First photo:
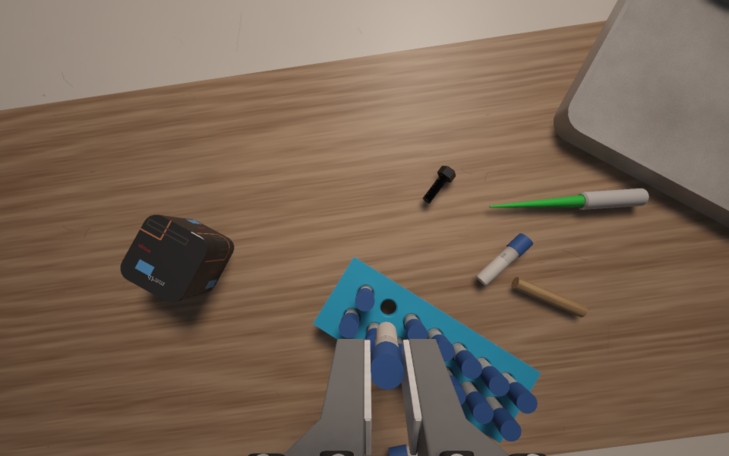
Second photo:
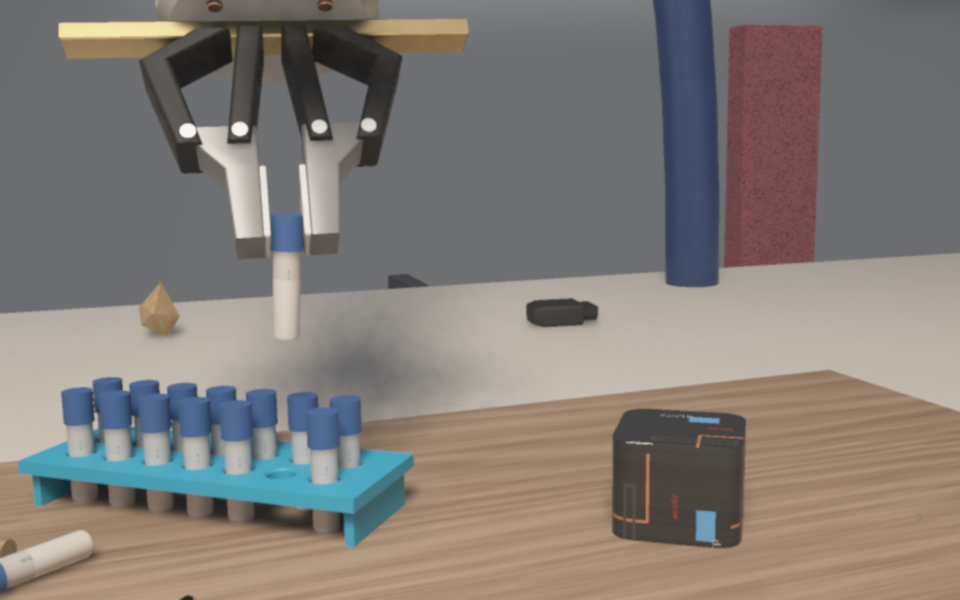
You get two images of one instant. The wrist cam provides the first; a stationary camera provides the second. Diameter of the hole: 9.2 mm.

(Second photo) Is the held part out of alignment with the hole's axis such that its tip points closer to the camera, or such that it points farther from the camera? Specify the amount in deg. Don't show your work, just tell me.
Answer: 0 degrees

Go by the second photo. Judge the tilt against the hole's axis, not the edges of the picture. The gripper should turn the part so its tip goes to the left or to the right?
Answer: So the tip goes to the right.

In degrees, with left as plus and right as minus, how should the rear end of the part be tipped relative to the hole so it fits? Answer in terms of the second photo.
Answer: +3°
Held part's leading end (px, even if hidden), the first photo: (386,331)
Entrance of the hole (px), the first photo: (388,308)
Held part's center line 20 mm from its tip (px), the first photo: (386,349)
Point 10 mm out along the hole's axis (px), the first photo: (389,312)
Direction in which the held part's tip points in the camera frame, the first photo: [0.07, 0.05, 1.00]
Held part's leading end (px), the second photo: (286,337)
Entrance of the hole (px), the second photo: (281,473)
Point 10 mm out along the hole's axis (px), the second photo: (279,442)
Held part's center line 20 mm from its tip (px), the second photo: (286,272)
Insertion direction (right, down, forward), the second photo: [0.02, 0.99, 0.16]
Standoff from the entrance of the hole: 43 mm
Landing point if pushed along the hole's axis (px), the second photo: (292,472)
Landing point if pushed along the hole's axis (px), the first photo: (382,307)

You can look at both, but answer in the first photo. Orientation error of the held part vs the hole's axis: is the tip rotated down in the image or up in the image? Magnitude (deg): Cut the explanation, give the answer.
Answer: 0 degrees

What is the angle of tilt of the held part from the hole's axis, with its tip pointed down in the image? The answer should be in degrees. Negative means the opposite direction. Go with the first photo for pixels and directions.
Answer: 0
